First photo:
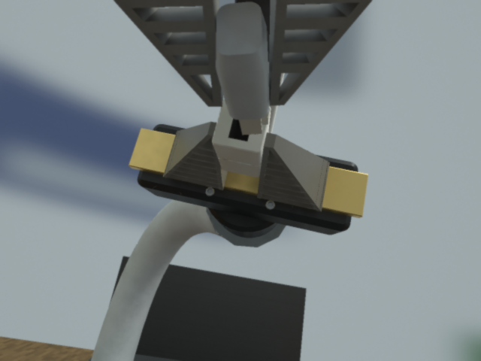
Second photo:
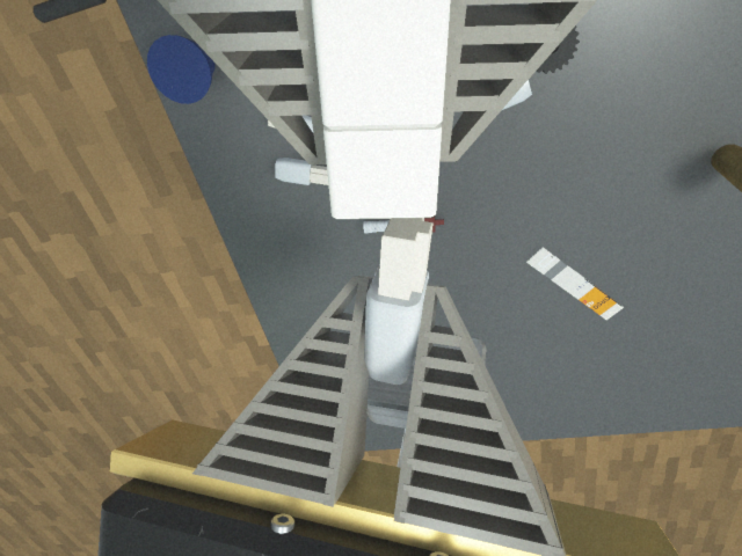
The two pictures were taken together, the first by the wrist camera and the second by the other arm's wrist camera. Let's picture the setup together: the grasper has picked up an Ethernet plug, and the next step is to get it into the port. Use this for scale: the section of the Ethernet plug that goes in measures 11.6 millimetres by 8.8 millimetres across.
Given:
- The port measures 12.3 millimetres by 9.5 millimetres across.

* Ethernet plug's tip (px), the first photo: (252, 119)
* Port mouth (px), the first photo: (241, 124)
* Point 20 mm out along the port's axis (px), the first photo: (238, 96)
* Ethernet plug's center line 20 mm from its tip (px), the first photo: (247, 84)
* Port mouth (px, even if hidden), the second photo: (383, 192)
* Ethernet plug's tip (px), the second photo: (404, 223)
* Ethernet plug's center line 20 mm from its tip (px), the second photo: (397, 299)
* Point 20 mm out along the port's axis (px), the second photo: (384, 274)
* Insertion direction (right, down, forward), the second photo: [-0.03, -0.77, -0.63]
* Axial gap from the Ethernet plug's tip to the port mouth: 8 mm
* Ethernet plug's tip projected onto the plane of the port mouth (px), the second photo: (405, 190)
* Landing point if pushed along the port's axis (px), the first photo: (252, 128)
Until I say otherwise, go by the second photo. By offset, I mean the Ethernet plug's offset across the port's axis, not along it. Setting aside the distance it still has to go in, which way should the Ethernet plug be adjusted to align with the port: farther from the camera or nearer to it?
Nearer
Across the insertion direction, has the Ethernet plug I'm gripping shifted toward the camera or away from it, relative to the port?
It has shifted away from the camera.
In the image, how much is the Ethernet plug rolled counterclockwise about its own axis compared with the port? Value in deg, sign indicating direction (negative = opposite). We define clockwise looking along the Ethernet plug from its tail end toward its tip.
14
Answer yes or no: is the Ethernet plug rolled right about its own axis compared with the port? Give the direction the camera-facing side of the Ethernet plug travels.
No
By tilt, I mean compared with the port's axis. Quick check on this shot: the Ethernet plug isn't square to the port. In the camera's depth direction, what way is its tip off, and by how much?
Away from the camera, 2°
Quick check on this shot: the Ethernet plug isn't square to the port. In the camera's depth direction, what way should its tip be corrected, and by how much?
Toward the camera, 2°
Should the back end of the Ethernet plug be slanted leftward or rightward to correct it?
It should be slanted rightward.
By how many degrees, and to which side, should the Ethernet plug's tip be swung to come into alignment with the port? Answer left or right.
4 degrees, left
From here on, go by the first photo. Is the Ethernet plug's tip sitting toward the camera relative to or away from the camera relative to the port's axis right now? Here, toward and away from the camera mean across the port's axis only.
Toward
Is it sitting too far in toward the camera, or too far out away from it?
Too far in toward the camera
